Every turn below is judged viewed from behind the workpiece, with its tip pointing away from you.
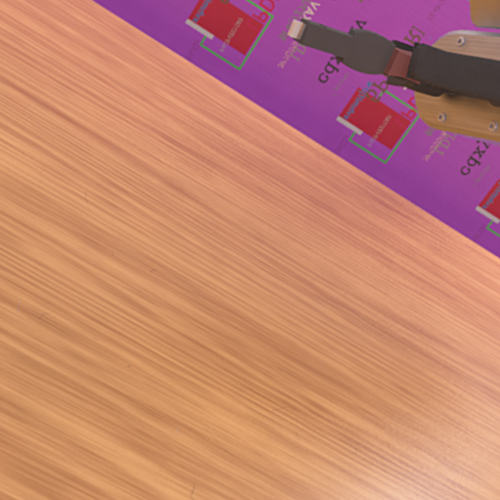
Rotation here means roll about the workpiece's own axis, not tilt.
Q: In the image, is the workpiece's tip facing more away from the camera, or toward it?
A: toward
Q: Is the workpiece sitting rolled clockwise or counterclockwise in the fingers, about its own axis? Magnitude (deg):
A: counterclockwise, 17 degrees
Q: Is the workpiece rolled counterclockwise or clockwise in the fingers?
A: counterclockwise
